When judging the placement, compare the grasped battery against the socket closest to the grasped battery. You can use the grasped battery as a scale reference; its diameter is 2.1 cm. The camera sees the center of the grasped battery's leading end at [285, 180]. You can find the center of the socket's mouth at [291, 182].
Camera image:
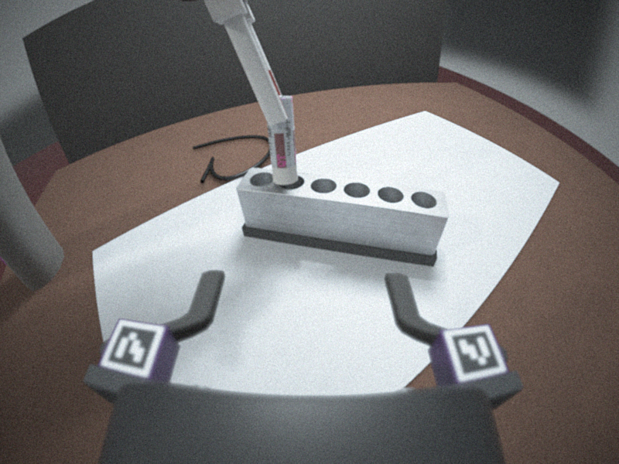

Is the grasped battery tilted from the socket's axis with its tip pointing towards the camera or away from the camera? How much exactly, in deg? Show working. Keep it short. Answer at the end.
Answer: If it were straight, the grasped battery would be seen about 56° from end-on
It's seen about 67° from end-on
Its upper end leans 67 - 56 = 11° away from the camera, so its tip points towards the camera
=> towards, 11°

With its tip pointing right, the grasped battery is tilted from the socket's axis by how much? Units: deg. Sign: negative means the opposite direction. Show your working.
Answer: Tip at [285, 180]
30 mm back along its center line: [282, 146]
If it were straight, that would be at [282, 149]
The difference has a component of 0.7 px right
At about 1.26 px/mm, that's 0.7 / 1.26 = 0.6 mm
Its upper end leans asin(0.6 / 30) = 1° that way, so its tip points left
=> -1

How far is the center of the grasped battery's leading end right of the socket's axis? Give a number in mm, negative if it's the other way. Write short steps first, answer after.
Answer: Tip at [285, 180], socket at [291, 182]
Gap along the axis ≈ 2.0 mm
Pushed straight in, it lands at [285, 181]
Its miss has a component of 5.9 px left
Scale that way ≈ 1.18 px/mm
Offset = 5.9 / 1.18 = 5.0 mm
=> -5.0

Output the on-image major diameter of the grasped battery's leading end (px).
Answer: 25 px

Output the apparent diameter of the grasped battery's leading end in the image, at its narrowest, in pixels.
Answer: 10 px

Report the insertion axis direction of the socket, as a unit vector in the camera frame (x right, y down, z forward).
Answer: [0.04, 0.71, 0.71]

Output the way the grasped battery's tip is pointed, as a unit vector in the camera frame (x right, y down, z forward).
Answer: [0.05, 0.83, 0.56]

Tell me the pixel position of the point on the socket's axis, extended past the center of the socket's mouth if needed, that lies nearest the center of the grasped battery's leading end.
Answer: [291, 180]

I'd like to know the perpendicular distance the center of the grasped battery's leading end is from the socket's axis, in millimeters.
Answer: 5.1 mm
